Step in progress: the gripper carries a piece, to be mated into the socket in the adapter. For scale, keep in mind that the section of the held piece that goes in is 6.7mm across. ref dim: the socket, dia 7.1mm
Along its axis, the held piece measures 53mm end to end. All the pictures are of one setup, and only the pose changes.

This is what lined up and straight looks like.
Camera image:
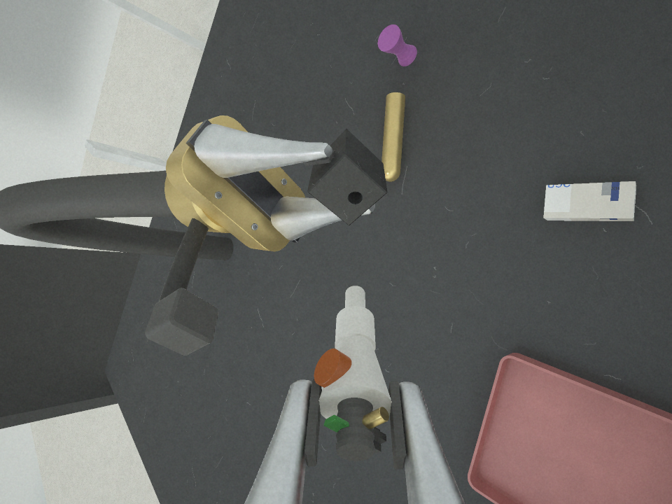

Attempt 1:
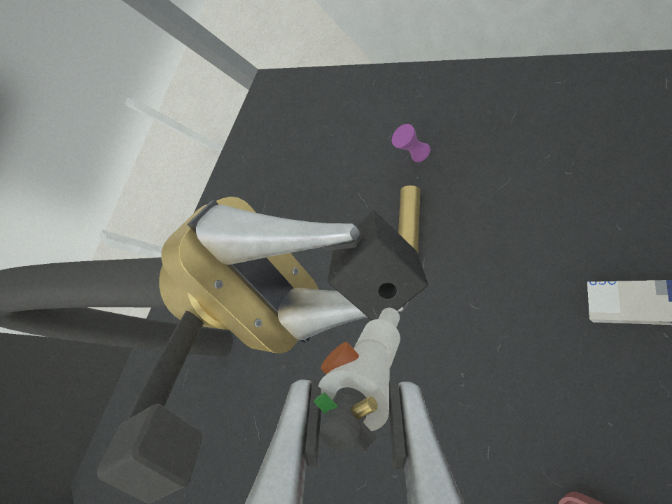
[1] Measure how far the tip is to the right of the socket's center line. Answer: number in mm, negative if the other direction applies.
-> -0.2
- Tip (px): [390, 315]

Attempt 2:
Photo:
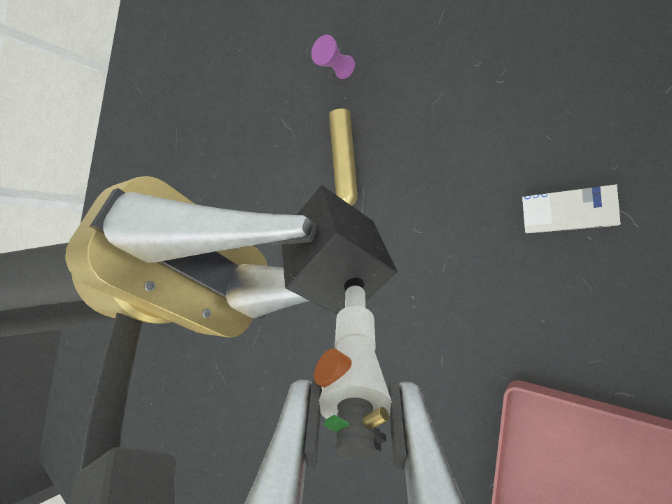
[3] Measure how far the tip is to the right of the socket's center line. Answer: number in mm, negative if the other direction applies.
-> -0.4
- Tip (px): [355, 292]
